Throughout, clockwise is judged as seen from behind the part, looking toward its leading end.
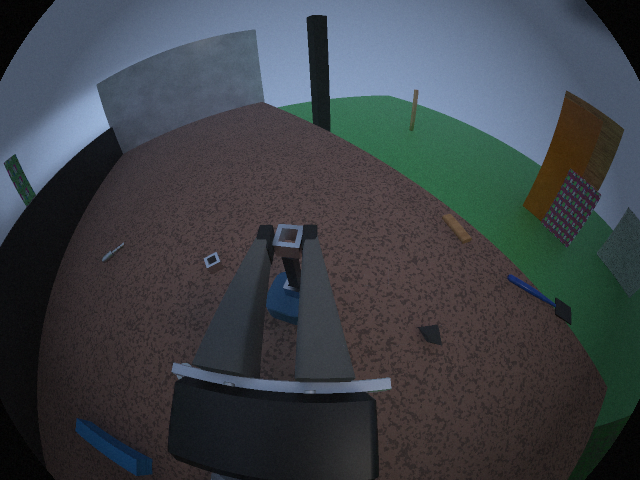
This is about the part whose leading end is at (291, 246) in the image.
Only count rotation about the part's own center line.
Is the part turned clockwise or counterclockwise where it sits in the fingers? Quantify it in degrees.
8° clockwise
